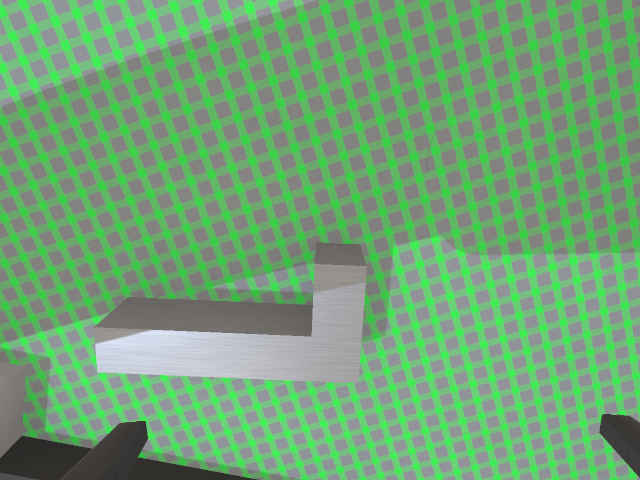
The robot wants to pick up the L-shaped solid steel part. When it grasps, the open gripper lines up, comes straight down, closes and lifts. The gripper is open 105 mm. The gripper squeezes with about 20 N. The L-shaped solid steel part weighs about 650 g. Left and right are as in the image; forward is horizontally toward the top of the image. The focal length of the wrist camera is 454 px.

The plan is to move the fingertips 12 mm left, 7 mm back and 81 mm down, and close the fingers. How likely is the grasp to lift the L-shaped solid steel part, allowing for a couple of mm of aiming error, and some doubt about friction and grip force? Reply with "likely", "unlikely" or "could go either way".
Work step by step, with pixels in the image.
Open fingertips: (193, 316) and (449, 312)
Their height above the table: 20 mm
Way in: a finger hits the L-shaped solid steel part at (181, 330).
Answer: unlikely
